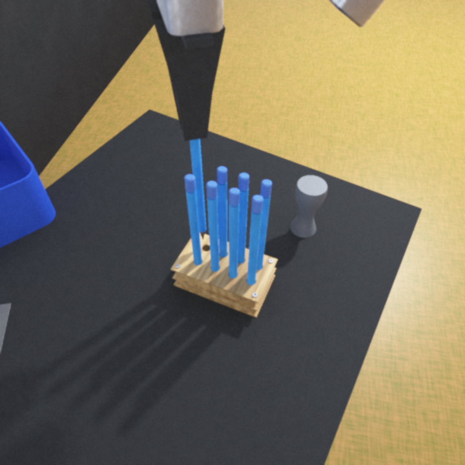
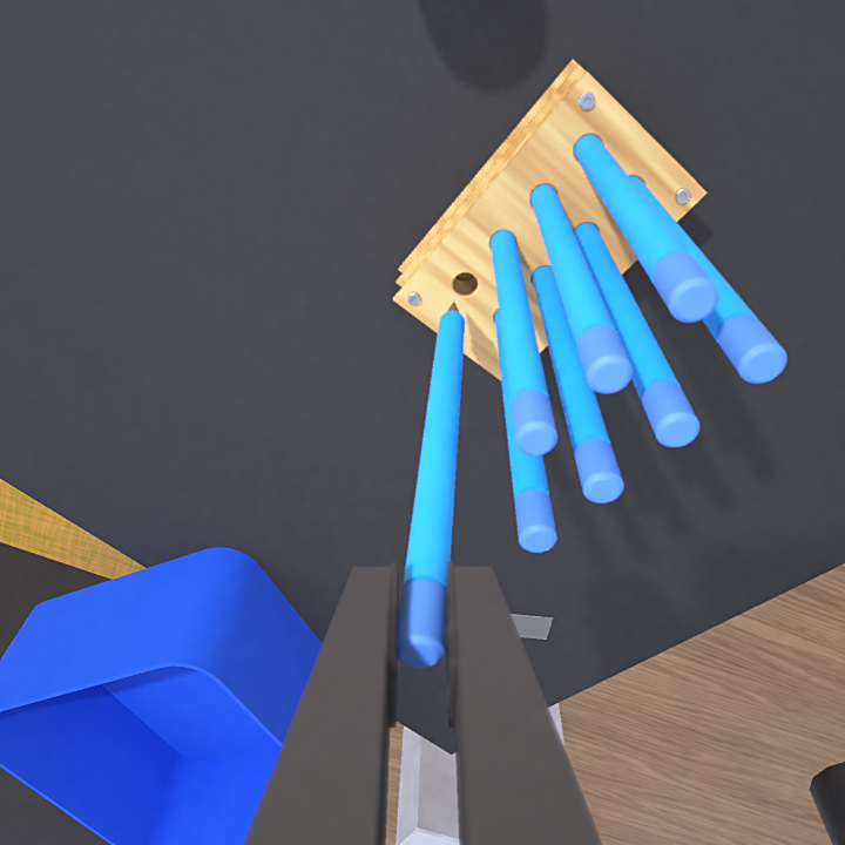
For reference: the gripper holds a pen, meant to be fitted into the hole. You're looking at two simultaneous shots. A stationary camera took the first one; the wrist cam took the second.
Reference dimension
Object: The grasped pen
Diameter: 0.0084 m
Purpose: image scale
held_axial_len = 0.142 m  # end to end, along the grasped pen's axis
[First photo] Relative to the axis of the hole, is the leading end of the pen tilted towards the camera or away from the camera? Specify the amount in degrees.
towards, 2°
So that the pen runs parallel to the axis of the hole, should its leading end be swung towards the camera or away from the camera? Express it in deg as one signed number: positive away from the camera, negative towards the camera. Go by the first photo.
2
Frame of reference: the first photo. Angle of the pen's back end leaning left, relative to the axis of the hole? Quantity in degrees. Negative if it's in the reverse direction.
0
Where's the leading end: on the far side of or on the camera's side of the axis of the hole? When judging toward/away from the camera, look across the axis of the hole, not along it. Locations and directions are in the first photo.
far side
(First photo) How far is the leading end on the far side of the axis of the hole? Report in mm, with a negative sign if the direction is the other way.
3
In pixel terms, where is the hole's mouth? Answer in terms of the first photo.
(206, 247)
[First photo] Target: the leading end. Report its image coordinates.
(203, 239)
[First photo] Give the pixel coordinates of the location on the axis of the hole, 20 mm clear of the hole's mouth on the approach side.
(205, 235)
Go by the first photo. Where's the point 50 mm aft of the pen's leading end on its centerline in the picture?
(200, 203)
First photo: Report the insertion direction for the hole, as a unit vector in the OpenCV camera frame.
[-0.01, 0.65, 0.76]
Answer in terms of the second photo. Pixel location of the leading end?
(454, 303)
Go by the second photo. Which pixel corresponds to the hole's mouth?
(465, 285)
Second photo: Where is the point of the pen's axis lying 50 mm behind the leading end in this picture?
(446, 377)
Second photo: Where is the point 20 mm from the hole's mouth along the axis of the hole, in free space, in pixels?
(466, 309)
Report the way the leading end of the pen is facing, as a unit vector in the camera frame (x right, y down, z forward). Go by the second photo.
[0.08, -0.56, 0.82]
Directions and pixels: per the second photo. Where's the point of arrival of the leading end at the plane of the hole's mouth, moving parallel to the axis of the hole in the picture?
(454, 291)
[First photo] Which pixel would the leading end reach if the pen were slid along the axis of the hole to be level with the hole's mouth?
(203, 245)
